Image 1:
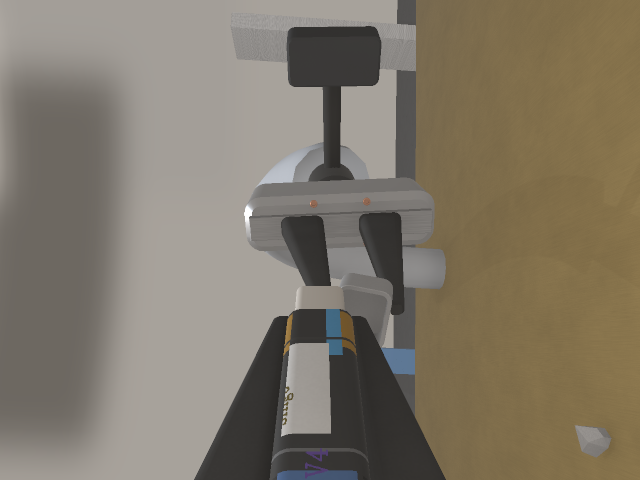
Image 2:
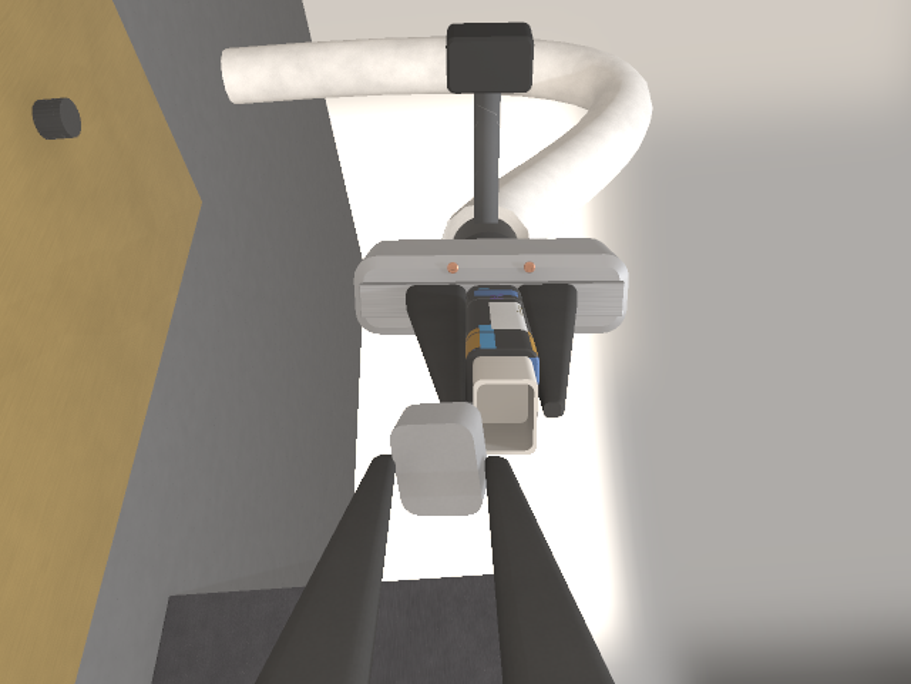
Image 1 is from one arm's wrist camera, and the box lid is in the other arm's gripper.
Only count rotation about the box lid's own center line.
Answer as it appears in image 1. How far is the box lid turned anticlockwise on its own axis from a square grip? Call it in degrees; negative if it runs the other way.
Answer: -9
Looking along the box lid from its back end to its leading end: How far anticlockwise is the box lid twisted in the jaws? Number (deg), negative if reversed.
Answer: +9
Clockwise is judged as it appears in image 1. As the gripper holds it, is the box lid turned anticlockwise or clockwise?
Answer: Clockwise
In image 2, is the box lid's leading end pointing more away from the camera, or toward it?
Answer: Away
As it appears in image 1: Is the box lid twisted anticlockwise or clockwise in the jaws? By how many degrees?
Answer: Clockwise, 9°
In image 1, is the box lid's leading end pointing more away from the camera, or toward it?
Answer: Toward
